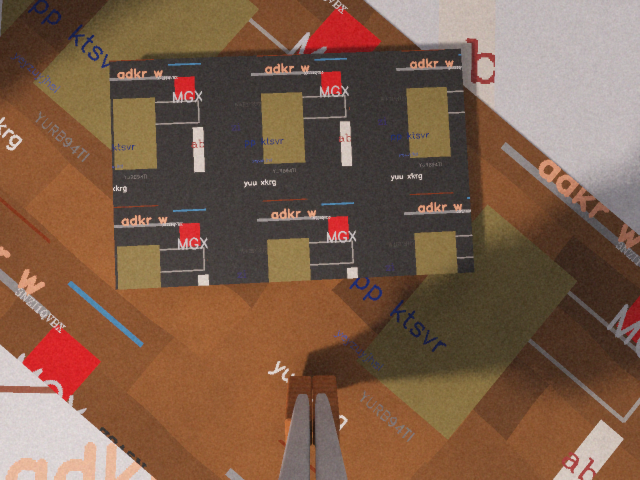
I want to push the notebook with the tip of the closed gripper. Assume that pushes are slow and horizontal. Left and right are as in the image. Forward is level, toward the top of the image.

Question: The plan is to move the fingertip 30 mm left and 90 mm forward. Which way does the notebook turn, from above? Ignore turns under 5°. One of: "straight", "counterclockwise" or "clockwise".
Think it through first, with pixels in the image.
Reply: The push goes from [312, 388] to [238, 161].
In the image, it goes mostly up.
The center of mass is at [292, 169].
The push's line passes left of the center of mass.
Pushing up, left of the center of mass, turns it clockwise.
Answer: clockwise
